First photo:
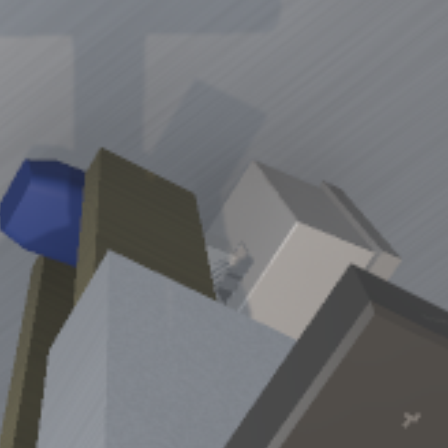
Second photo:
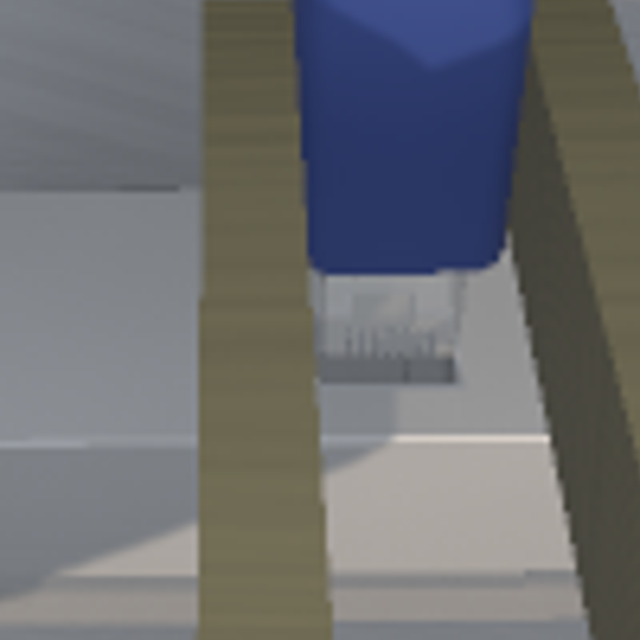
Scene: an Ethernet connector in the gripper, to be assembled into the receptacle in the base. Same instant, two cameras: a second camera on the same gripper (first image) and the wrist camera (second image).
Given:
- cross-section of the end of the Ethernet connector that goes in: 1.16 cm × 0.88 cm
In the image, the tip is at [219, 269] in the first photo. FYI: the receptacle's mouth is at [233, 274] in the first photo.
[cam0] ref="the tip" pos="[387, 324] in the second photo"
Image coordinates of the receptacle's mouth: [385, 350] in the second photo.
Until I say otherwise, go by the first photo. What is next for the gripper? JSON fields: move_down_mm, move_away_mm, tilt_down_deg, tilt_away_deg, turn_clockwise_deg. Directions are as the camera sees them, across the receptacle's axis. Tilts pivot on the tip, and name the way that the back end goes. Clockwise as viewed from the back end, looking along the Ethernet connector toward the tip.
{"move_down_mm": 0.0, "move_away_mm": 0.0, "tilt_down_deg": 0, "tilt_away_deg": 0, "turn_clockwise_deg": 0}
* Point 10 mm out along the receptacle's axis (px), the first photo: [196, 260]
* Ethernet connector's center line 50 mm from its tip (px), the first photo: [15, 195]
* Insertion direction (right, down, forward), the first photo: [0.85, 0.38, 0.37]
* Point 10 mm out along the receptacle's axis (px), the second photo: [390, 280]
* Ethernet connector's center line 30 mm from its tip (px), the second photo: [403, 91]
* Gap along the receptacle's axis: 3.7 mm
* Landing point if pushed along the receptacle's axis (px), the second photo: [385, 350]
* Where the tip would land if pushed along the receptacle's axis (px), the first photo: [233, 274]
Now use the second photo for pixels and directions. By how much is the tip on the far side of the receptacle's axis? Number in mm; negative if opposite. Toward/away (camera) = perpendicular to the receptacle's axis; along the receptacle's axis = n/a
0.0
